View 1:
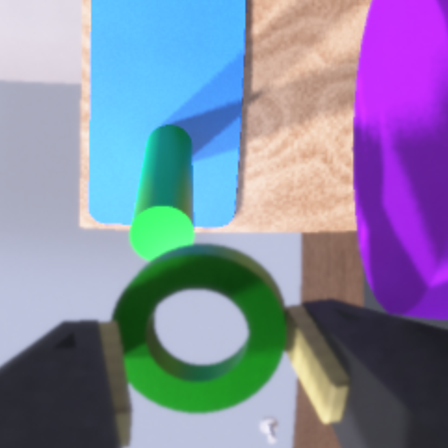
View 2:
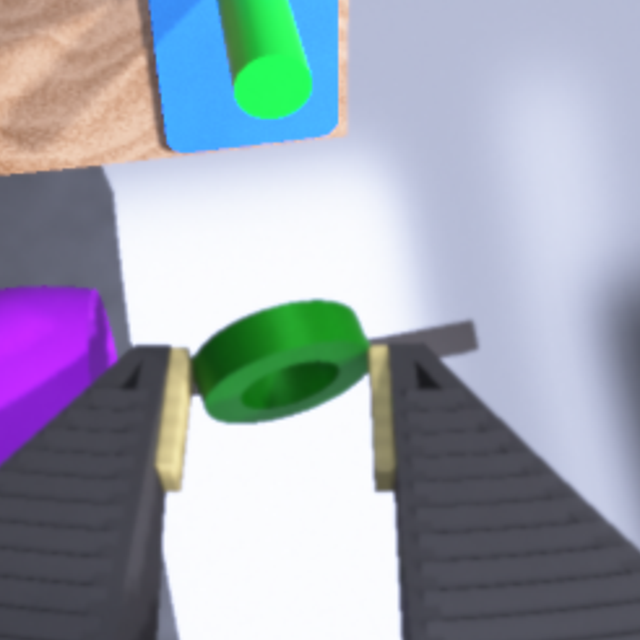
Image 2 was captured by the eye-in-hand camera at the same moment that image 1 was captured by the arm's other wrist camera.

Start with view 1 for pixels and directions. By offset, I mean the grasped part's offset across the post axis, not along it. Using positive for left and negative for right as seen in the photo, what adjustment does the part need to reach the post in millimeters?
+7.1 mm

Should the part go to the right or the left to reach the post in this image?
The left

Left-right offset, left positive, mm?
-7.1 mm

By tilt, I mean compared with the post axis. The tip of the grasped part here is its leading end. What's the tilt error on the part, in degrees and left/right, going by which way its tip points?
8° right

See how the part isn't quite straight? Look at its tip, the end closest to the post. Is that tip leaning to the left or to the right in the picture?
Right

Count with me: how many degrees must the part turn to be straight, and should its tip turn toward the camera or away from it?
13 degrees, toward the camera.

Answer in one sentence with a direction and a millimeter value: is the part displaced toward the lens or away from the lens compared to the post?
It is displaced 7.7 mm toward the lens.
